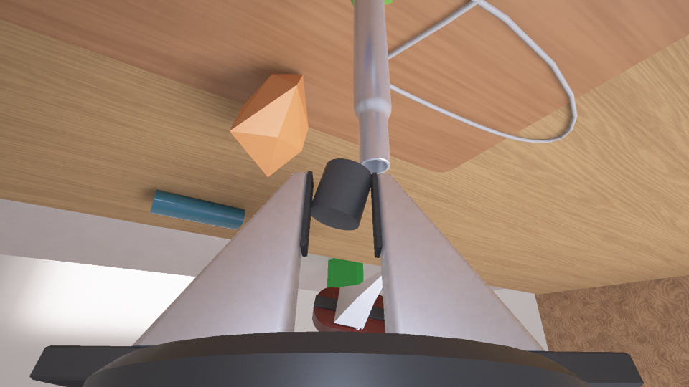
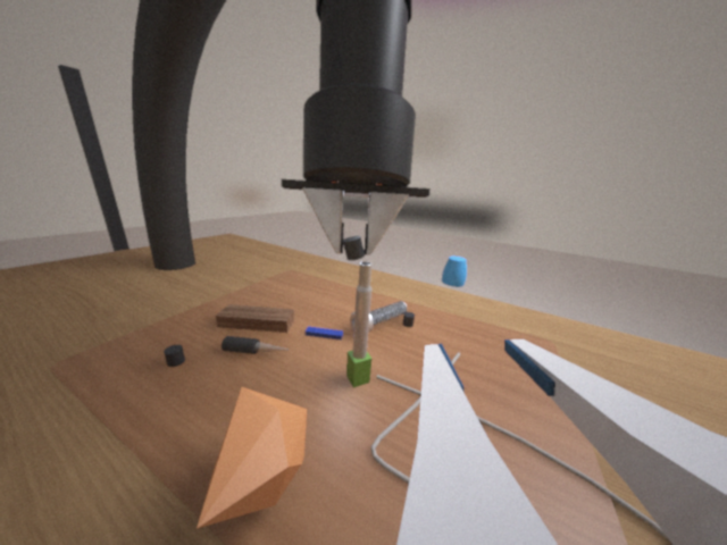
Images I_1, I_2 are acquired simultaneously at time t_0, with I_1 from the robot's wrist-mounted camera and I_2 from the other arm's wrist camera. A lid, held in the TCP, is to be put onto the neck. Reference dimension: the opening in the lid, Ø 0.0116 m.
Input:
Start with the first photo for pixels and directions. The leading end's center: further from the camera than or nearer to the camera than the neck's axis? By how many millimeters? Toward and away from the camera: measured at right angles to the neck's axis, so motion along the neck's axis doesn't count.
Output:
3.4 mm nearer
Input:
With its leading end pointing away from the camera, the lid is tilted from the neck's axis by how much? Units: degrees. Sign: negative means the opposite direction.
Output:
1
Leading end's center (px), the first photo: (349, 172)
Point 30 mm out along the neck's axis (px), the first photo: (377, 257)
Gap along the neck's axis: 3.9 mm
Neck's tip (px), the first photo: (374, 166)
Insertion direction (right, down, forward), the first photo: [0.01, -0.90, 0.44]
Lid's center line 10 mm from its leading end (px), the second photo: (353, 246)
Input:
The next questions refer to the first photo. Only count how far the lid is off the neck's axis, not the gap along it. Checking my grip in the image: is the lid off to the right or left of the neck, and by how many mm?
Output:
Left, 8.0 mm
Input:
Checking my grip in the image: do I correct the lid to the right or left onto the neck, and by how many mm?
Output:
Right, 8.0 mm
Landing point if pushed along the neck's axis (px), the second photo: (355, 261)
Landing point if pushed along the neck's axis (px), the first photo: (349, 161)
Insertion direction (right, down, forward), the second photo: [-0.06, 0.93, 0.35]
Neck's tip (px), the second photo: (365, 263)
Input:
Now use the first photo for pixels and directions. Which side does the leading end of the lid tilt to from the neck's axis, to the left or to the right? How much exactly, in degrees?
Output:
16° right
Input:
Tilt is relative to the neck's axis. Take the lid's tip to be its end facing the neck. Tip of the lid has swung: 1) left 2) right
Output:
2
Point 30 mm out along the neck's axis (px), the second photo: (368, 227)
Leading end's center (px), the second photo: (356, 257)
